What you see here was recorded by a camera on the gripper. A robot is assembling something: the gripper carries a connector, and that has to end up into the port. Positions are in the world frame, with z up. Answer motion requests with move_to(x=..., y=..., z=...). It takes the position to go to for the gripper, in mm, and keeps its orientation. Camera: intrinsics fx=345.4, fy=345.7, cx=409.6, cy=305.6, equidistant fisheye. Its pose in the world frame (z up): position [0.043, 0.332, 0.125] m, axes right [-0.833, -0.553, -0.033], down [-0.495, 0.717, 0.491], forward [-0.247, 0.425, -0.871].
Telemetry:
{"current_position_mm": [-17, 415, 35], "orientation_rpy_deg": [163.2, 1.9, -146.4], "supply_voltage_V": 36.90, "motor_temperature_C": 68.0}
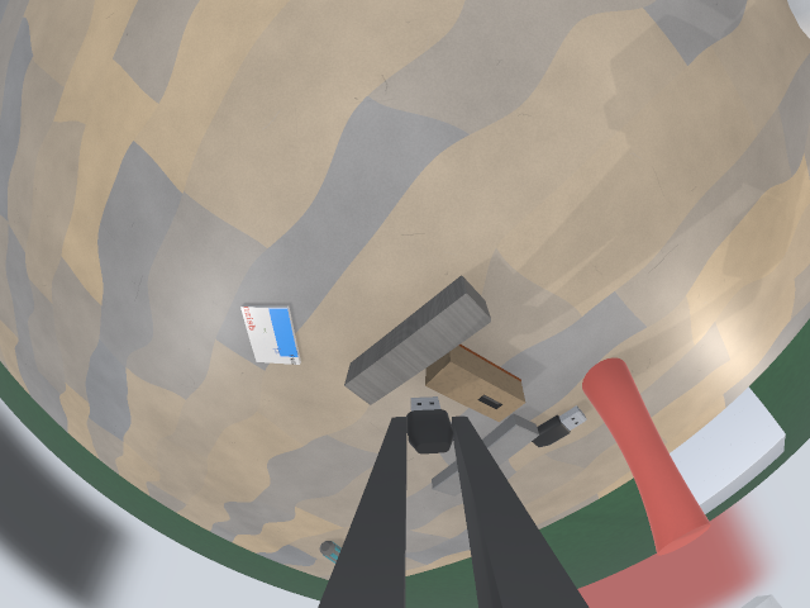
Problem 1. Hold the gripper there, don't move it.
move_to(x=-17, y=415, z=35)
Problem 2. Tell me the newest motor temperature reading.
68.0 C
